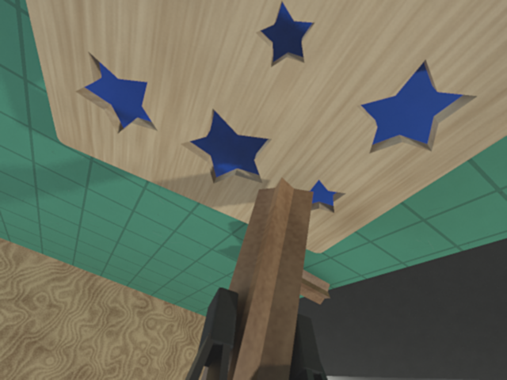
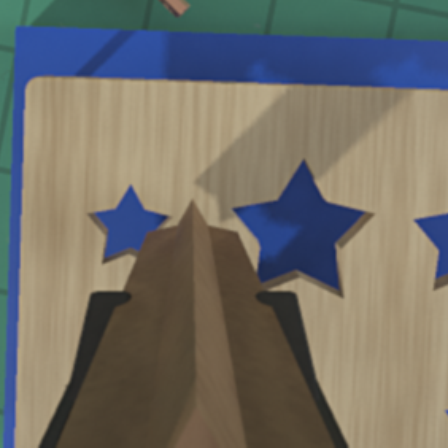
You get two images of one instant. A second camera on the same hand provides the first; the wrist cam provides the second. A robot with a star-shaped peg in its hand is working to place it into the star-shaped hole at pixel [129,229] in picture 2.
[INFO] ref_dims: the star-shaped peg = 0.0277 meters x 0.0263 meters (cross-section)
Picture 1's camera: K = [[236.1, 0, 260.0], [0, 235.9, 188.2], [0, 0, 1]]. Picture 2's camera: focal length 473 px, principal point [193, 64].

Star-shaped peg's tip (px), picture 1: [286, 195]
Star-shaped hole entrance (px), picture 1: [319, 199]
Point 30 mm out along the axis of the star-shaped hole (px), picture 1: [318, 245]
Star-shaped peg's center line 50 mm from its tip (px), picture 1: [264, 298]
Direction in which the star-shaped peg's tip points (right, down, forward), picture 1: [0.23, -0.78, 0.58]
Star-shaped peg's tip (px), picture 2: [192, 247]
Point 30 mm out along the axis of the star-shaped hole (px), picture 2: [114, 270]
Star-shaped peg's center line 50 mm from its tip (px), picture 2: [193, 309]
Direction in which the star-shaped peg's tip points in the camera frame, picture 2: [0.00, 0.13, 0.99]
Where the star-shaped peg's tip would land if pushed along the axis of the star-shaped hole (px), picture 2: [192, 234]
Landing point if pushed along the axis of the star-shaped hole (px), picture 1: [288, 182]
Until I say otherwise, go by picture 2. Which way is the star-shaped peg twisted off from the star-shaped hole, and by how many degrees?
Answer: Counterclockwise, 2°
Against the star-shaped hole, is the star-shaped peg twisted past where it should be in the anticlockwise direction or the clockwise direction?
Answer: anticlockwise
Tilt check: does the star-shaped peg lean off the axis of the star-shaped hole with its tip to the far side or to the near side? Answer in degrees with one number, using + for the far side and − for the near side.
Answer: +8
